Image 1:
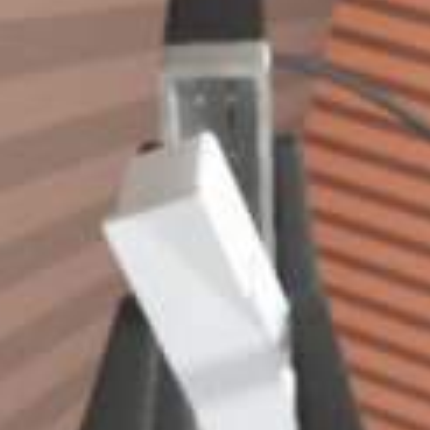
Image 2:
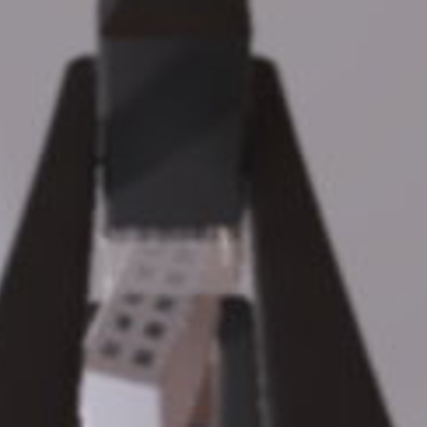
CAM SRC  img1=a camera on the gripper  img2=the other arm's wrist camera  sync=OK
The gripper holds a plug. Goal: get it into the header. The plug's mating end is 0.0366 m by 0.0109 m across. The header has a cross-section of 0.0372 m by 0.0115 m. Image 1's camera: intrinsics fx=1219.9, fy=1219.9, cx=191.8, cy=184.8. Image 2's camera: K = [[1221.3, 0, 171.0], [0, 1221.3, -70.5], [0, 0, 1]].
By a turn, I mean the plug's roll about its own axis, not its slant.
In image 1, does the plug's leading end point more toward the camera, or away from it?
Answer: Away

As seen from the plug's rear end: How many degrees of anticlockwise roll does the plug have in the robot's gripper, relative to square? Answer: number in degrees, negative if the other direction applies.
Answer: 21.8
